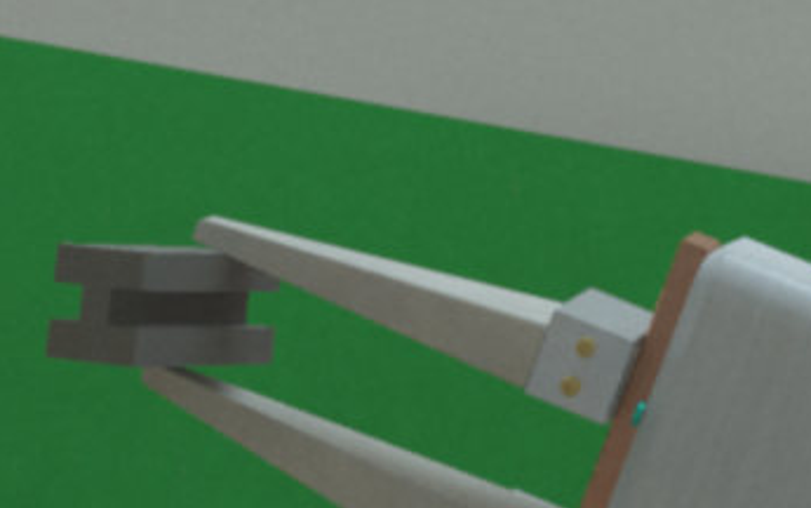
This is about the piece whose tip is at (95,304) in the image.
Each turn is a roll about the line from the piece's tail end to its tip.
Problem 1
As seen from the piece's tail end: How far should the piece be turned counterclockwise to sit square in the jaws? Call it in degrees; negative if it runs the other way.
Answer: 19
